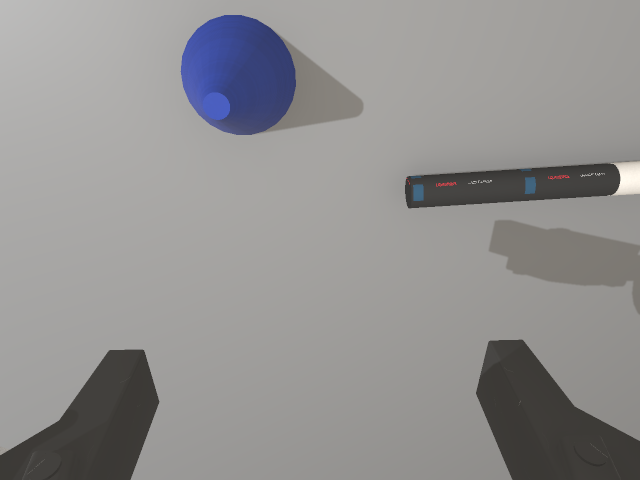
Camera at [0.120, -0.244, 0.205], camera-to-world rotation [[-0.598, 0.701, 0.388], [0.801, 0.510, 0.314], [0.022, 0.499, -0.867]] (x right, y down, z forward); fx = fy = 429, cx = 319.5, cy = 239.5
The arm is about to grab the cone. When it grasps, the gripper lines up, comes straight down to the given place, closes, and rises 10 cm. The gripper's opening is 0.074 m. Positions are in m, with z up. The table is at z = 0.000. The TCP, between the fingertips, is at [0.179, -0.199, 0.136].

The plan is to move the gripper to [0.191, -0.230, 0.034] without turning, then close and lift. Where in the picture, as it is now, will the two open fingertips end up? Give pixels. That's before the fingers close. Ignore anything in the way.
[148, 172] and [325, 168]

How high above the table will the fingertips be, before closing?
0.034 m

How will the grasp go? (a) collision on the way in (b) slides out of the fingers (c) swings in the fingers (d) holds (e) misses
e

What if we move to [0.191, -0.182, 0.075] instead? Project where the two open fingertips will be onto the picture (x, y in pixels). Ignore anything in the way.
[234, 285] and [432, 281]

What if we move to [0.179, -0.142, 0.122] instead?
[346, 417] and [595, 411]

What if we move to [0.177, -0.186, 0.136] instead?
[209, 396] and [527, 387]

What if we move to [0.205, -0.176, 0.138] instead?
[188, 475] and [471, 467]

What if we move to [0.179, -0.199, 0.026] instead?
[230, 185] and [395, 181]

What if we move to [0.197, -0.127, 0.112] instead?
[344, 437] and [559, 431]

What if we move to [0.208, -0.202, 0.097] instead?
[142, 332] and [368, 326]
